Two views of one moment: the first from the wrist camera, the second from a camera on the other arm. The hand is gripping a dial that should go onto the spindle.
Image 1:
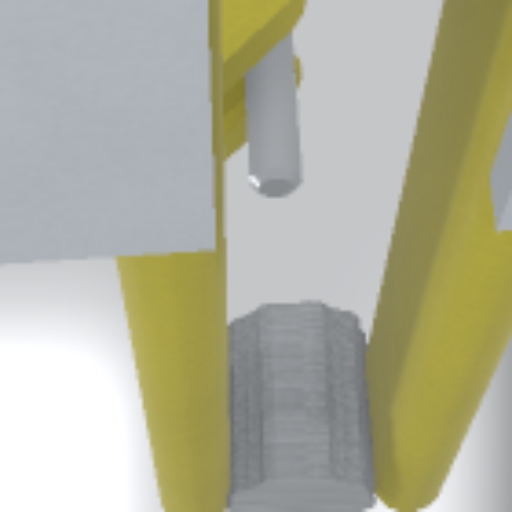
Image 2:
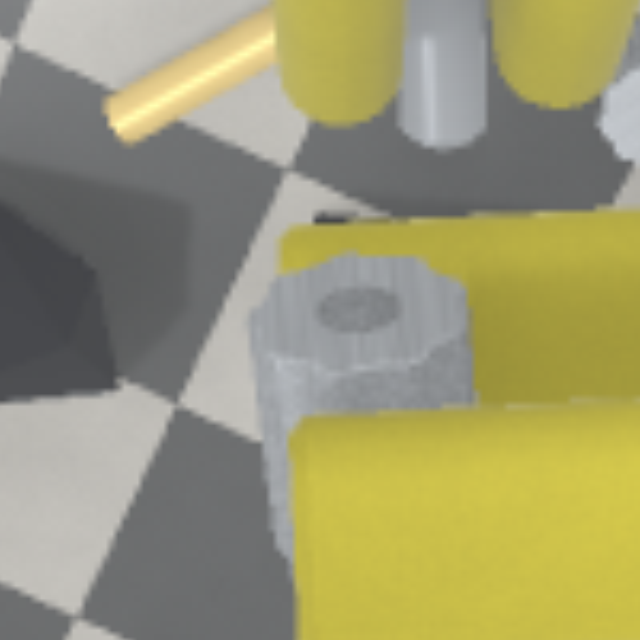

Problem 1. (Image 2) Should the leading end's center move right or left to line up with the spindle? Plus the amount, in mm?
right, 7.2 mm

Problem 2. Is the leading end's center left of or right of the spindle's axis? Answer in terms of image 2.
left

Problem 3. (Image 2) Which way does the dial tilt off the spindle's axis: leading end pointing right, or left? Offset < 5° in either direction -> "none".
none
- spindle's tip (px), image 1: (276, 188)
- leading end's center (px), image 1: (294, 333)
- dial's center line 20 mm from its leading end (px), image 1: (300, 487)
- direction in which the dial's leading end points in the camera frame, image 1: [-0.02, -0.94, 0.34]
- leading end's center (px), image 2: (358, 309)
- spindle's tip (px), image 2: (444, 134)
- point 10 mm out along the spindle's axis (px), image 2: (449, 248)
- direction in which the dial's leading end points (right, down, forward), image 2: [-0.12, -0.88, -0.47]
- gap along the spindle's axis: 15.8 mm
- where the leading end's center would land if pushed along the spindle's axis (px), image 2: (346, 132)
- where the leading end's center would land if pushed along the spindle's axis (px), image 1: (286, 217)
